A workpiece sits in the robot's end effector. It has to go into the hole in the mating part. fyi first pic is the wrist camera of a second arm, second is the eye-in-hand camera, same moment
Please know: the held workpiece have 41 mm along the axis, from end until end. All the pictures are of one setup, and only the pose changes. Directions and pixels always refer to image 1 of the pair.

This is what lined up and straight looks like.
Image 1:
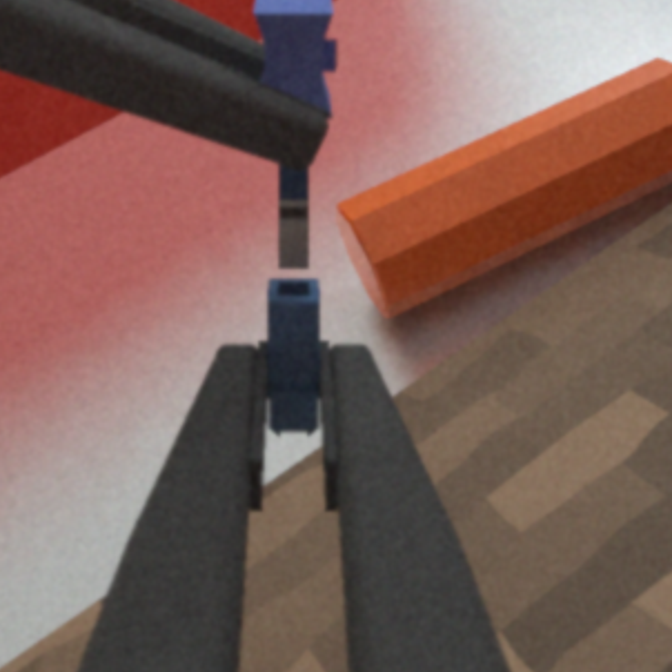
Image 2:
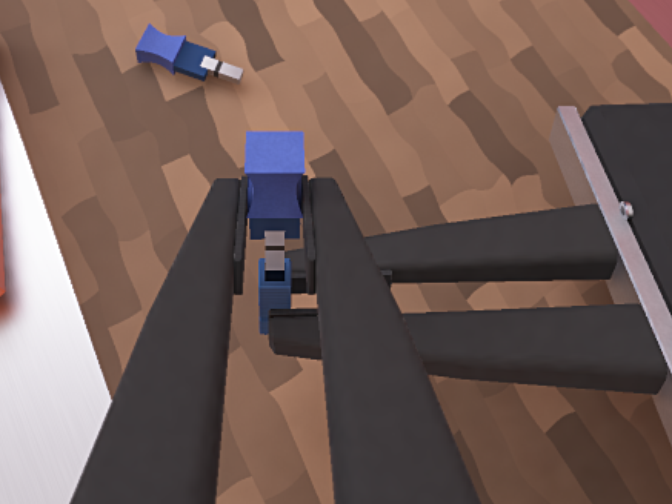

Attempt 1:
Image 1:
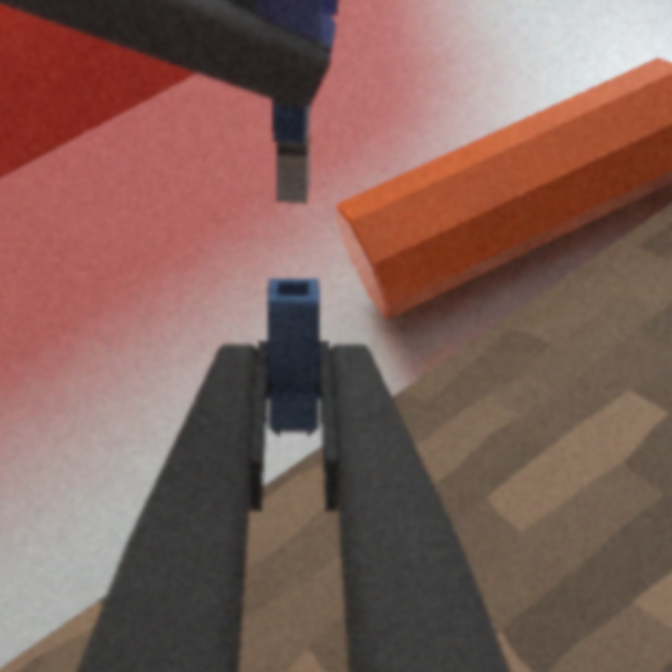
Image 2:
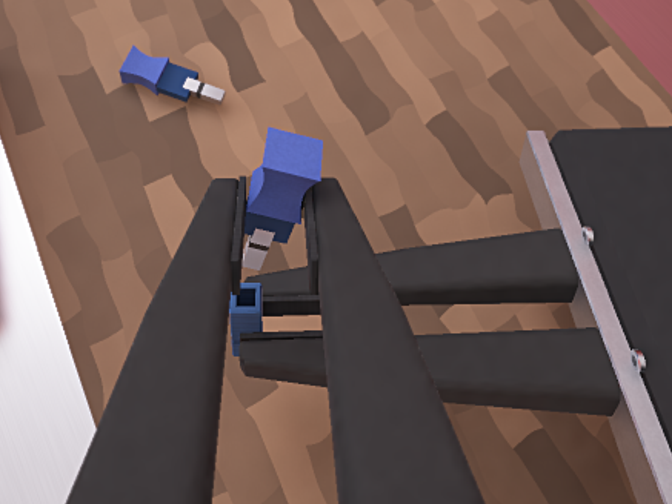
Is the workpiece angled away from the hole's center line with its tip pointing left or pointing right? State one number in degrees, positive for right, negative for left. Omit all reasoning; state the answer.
0.1
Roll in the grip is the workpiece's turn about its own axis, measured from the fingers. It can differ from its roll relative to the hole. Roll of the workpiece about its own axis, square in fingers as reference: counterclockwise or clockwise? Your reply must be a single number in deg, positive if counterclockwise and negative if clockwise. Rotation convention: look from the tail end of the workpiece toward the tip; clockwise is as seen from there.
-6.5
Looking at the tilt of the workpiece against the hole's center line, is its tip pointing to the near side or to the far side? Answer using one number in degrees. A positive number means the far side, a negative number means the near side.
13.7
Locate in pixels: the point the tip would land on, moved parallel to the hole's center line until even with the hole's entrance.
(293, 294)

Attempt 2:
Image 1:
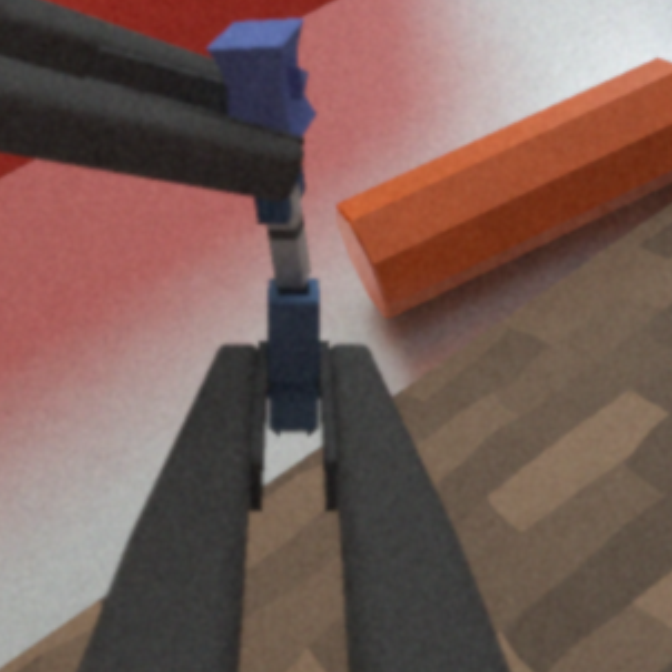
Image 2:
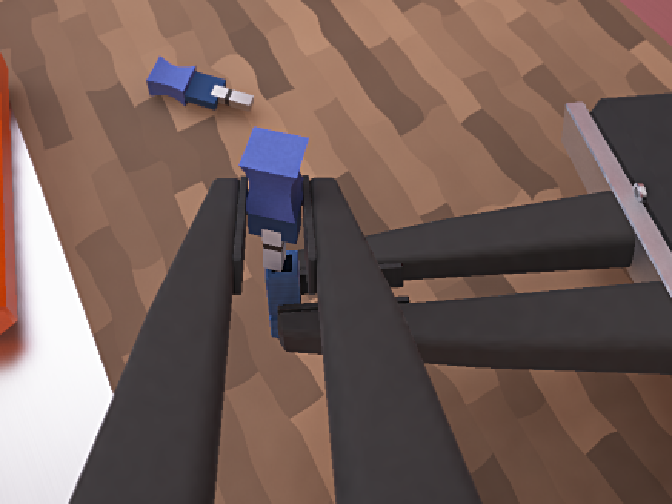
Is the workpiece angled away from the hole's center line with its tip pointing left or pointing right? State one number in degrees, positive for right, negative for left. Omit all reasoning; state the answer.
7.6
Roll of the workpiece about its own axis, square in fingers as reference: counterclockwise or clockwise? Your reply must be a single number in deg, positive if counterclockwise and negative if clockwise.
-15.3
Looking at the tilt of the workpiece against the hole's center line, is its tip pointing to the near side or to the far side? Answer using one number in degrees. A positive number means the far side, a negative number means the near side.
3.6
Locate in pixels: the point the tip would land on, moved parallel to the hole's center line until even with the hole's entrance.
(293, 283)

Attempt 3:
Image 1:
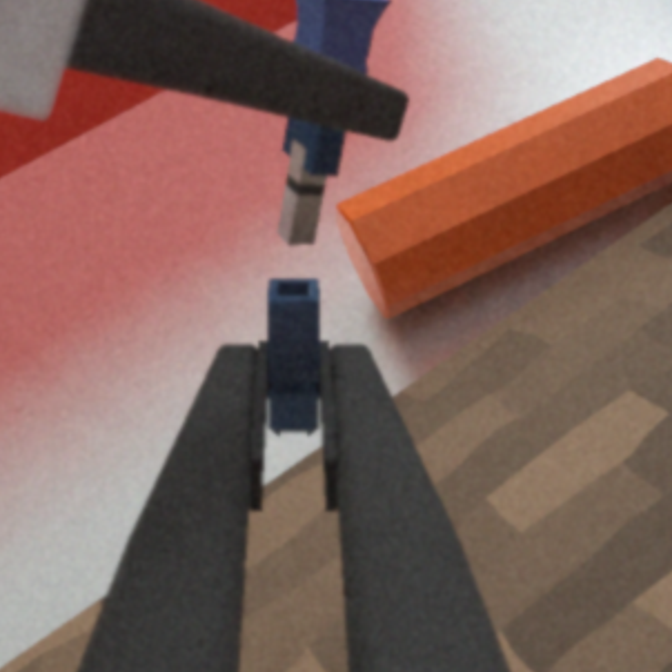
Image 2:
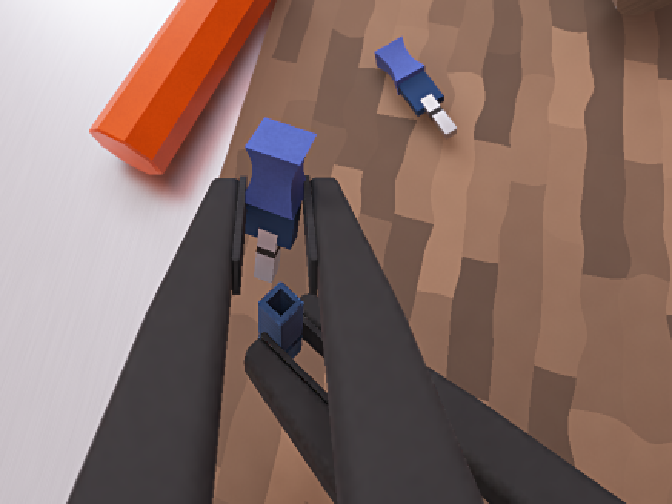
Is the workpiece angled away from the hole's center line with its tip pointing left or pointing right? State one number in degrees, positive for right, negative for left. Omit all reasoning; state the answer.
-9.7
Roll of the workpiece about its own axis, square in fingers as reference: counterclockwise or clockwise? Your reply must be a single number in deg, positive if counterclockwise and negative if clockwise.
-21.8
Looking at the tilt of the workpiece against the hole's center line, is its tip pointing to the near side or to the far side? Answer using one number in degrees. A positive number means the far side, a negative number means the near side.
-2.9
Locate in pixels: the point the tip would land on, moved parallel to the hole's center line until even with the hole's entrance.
(295, 273)

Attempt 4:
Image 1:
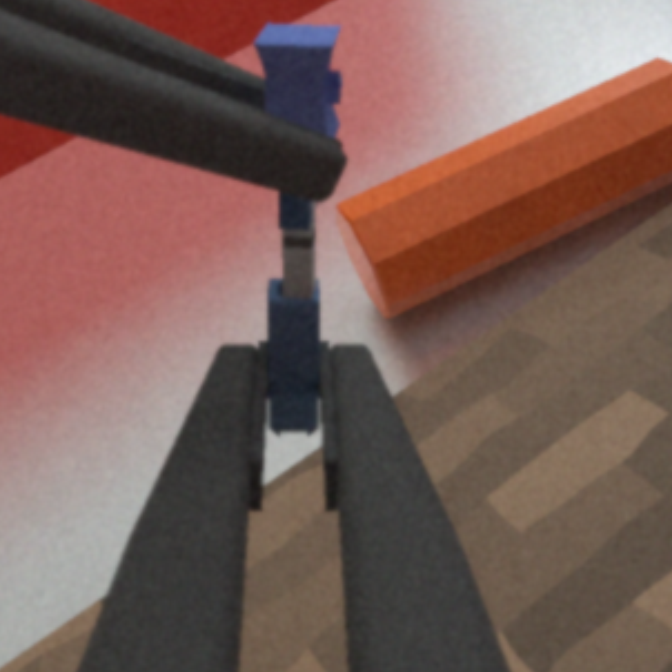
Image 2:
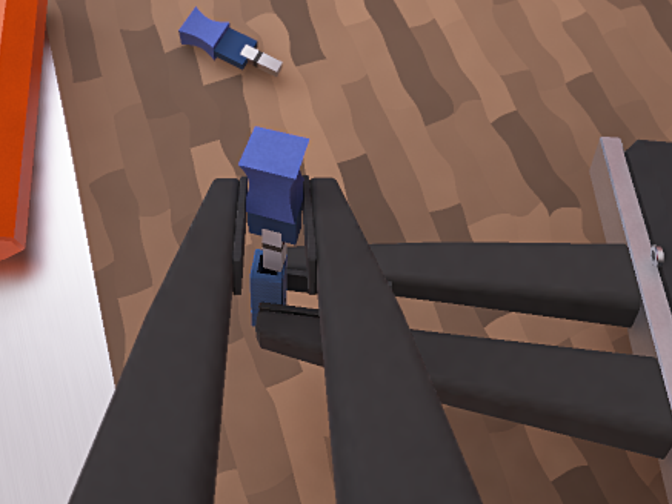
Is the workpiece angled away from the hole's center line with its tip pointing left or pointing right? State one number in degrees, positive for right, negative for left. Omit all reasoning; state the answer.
0.2
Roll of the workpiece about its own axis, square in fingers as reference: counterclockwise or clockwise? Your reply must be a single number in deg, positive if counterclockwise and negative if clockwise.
-17.3
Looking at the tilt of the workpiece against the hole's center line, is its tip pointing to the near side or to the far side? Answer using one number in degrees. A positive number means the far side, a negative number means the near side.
0.1
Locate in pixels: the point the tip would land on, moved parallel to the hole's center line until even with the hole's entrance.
(299, 292)
